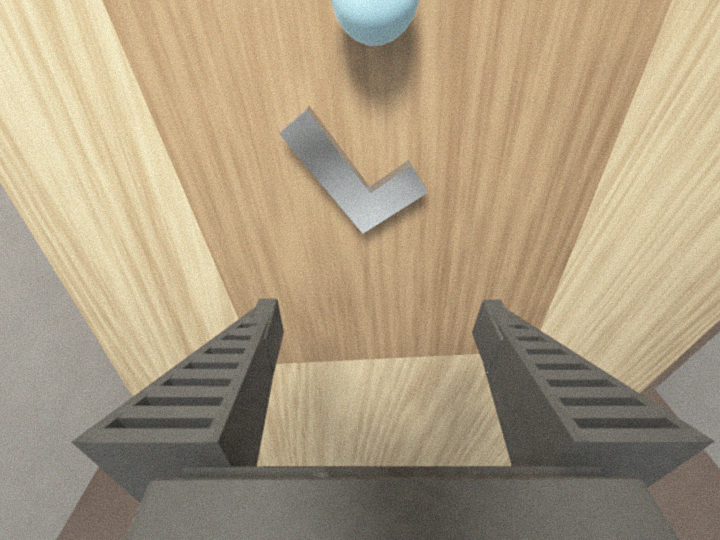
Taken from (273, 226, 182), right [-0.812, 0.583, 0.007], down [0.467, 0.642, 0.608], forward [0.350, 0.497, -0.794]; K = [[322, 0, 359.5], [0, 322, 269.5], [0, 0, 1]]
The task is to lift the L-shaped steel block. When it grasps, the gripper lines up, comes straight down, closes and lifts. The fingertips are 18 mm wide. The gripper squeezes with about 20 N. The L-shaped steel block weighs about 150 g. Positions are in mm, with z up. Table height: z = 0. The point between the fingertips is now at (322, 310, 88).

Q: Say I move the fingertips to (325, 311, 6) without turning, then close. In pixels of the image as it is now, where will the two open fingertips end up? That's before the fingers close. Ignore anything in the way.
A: (304, 223) and (434, 224)

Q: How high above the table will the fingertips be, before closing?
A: 6 mm

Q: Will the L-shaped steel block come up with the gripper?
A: No.
